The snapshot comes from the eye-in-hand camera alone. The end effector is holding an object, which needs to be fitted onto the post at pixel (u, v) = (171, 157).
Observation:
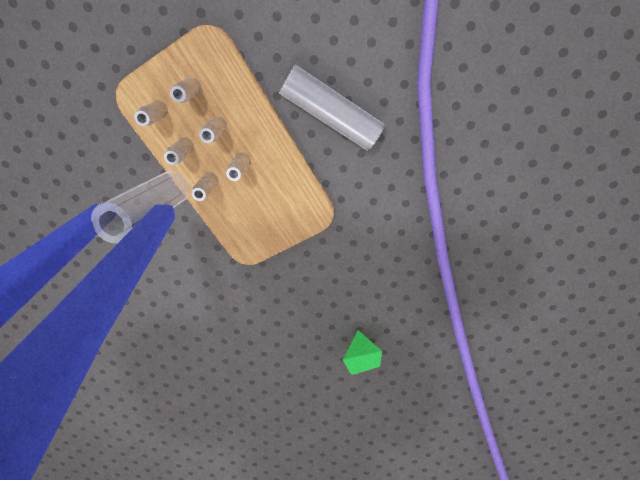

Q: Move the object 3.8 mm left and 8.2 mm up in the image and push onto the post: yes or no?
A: No. Tilt the object's back end 4° right and 6° down in the image, pivoting on its leading end. Then make that move, and push it straight on.
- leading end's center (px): x=173, y=187
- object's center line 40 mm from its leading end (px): x=118, y=219
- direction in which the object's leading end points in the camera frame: [0.13, -0.36, 0.92]
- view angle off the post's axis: 27°
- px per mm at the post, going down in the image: 2.4
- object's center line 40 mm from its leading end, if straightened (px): x=129, y=232
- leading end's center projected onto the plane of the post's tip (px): x=183, y=177
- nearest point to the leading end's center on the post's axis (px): x=160, y=166
